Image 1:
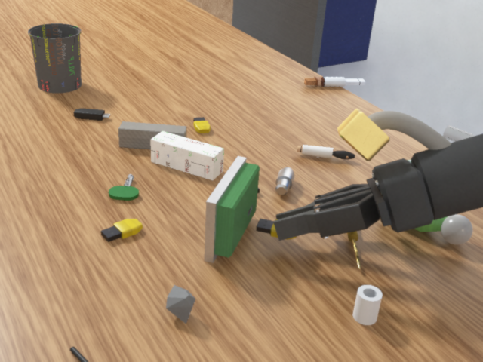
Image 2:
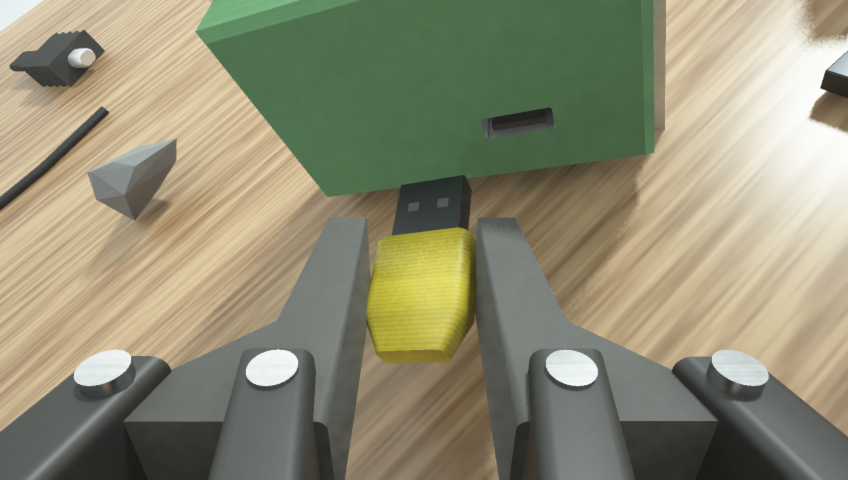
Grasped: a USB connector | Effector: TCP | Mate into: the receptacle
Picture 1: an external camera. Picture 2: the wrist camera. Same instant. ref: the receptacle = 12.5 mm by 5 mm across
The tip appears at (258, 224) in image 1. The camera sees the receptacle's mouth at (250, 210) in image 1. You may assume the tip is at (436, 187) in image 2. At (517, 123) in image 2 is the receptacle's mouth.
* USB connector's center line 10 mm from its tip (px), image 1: (270, 227)
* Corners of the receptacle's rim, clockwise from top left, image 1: (252, 204), (252, 209), (247, 217), (248, 212)
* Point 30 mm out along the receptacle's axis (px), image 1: (285, 218)
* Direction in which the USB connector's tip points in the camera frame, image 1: [-0.96, -0.18, 0.23]
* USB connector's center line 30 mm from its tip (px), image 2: (414, 346)
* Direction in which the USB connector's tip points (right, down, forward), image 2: [0.12, -0.83, 0.55]
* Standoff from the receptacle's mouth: 11.0 mm
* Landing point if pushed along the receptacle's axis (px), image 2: (443, 141)
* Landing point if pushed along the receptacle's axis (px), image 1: (244, 221)
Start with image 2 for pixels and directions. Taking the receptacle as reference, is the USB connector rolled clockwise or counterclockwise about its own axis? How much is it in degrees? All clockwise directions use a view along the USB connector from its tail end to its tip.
Counterclockwise, 1.0°
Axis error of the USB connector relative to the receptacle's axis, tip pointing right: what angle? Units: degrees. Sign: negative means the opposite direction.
-0.7
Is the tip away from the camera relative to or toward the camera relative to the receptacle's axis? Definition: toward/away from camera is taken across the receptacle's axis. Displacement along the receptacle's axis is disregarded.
Away
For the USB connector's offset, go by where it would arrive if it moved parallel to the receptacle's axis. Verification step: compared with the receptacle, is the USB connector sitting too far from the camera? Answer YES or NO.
YES
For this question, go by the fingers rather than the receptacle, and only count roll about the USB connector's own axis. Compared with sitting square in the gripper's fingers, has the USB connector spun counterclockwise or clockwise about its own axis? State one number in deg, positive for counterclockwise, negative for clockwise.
21.4
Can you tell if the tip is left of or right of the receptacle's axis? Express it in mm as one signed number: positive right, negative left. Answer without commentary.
-13.1
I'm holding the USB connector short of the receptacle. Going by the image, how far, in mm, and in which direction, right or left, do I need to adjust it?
13.1 mm, right
